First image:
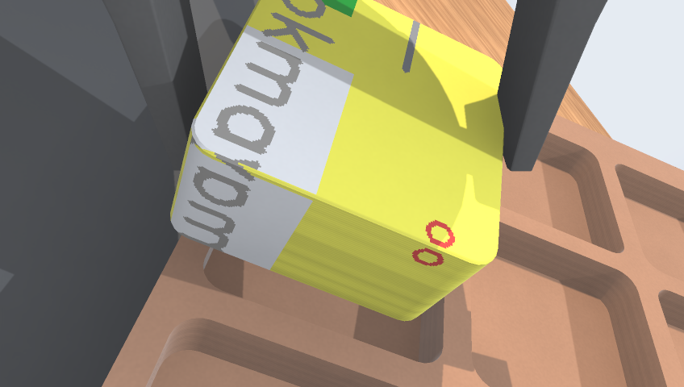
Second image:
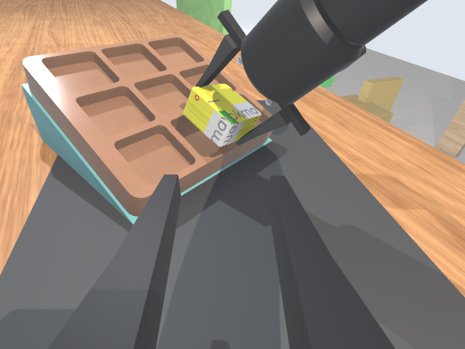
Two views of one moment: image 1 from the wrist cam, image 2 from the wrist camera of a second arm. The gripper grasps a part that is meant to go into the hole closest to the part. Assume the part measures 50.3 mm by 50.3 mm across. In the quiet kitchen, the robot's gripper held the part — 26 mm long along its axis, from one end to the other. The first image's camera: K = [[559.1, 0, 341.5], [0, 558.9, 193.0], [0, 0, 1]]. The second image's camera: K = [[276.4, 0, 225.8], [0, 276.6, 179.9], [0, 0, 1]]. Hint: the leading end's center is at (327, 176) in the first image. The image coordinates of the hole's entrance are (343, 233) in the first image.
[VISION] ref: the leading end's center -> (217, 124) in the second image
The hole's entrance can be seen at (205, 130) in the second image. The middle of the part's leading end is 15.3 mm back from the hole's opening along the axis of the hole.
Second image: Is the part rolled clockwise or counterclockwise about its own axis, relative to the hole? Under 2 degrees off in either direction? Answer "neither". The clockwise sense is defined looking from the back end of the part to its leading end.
neither
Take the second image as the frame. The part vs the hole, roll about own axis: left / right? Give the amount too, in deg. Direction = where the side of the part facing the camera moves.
1 degree right
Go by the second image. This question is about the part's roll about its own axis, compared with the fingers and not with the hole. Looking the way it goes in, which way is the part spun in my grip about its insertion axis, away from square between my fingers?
Clockwise
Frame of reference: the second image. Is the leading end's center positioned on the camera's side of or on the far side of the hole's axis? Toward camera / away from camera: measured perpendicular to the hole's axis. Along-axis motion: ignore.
Camera's side
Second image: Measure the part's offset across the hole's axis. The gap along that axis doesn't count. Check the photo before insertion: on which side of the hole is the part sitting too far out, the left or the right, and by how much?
The right, 8.6 mm
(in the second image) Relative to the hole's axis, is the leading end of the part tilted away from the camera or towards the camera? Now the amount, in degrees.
10 degrees towards
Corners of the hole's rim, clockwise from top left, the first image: (265, 126), (446, 200), (442, 370), (194, 280)
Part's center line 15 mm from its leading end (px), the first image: (354, 133)
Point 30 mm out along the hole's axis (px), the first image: (398, 137)
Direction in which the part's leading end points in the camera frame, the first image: [-0.36, 0.52, 0.78]
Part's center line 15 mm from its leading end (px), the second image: (223, 111)
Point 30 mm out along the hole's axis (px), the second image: (213, 106)
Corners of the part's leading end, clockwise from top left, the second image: (180, 112), (215, 105), (250, 136), (219, 148)
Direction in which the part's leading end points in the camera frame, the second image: [-0.41, 0.67, 0.62]
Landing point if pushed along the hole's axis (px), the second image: (212, 136)
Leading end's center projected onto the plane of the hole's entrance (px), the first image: (304, 223)
